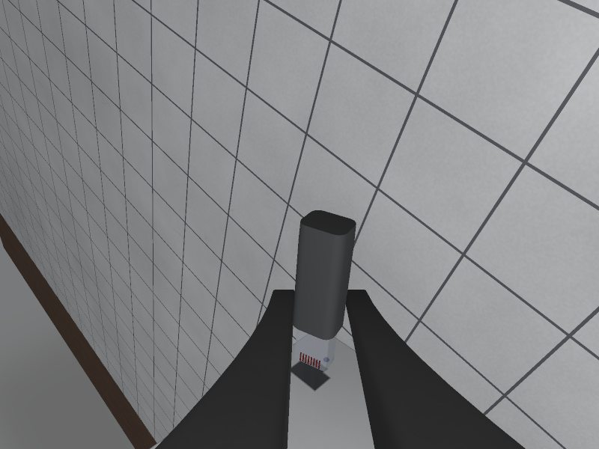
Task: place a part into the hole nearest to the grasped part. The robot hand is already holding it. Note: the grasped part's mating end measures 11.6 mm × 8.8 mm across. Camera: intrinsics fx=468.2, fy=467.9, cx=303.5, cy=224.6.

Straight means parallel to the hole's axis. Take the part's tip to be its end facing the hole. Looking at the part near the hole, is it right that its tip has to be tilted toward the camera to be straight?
No

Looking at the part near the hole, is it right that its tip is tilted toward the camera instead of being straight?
Yes

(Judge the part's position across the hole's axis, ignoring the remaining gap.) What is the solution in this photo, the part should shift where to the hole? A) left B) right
A

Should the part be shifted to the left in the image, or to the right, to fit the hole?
It should be shifted to the left.

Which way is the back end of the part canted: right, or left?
It's canted right.

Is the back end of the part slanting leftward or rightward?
It slants rightward.

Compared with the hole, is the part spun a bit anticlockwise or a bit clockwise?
anticlockwise

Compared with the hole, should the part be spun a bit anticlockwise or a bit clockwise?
clockwise

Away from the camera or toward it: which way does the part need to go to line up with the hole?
toward
